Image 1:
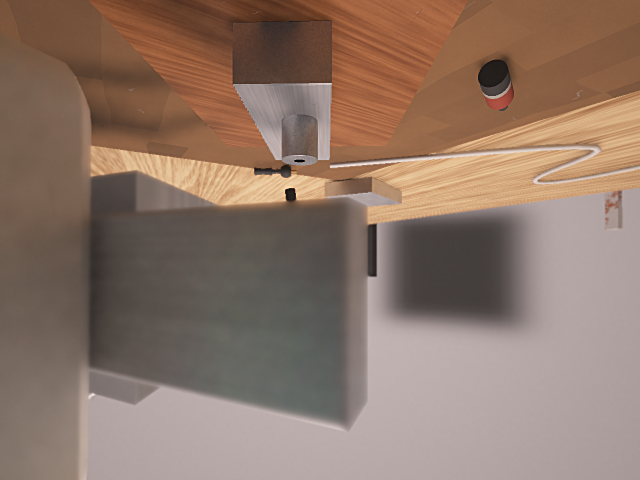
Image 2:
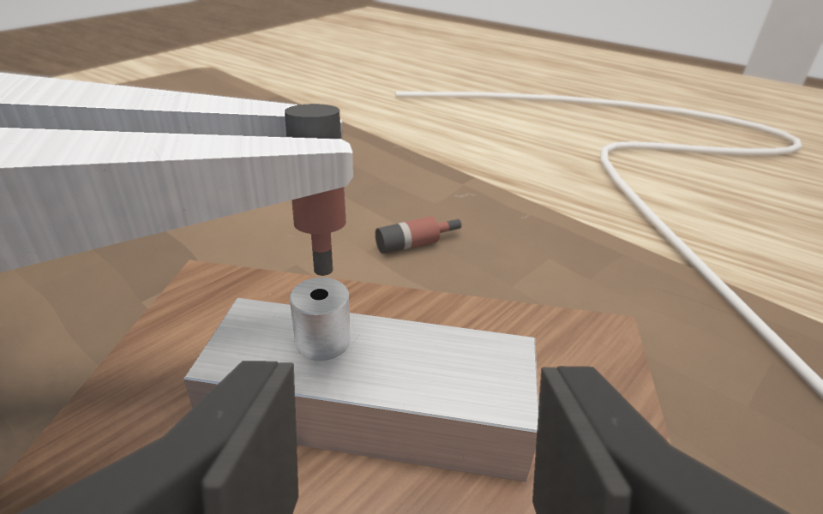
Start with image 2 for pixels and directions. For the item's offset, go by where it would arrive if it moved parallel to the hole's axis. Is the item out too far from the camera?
No

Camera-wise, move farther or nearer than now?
Farther

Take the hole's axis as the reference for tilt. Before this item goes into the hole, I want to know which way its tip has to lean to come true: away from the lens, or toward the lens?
Away from the lens

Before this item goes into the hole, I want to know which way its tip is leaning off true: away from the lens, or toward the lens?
Toward the lens

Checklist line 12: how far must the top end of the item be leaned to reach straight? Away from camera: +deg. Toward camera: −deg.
-6°

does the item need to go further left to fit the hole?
yes
